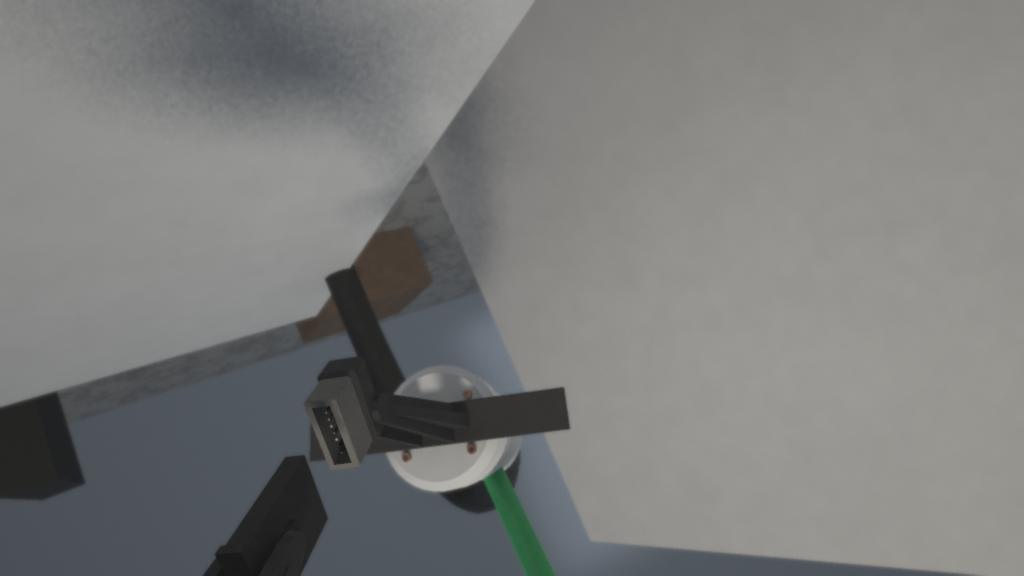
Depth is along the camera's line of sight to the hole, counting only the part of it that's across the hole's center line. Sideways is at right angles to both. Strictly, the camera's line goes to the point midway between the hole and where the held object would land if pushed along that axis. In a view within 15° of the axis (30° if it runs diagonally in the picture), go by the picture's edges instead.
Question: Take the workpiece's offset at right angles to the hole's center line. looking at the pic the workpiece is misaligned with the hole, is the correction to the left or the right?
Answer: to the left
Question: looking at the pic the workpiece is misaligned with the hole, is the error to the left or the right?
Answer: to the right
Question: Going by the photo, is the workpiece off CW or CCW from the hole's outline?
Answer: It's off 2° CW.
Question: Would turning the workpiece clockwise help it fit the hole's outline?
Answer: No.
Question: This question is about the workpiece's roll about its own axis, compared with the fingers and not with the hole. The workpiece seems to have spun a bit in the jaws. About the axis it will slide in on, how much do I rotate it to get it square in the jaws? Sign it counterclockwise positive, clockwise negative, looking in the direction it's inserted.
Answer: -10°
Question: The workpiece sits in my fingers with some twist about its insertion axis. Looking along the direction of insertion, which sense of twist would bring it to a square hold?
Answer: Clockwise
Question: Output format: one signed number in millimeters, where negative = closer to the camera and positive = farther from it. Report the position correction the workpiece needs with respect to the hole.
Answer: 6.3
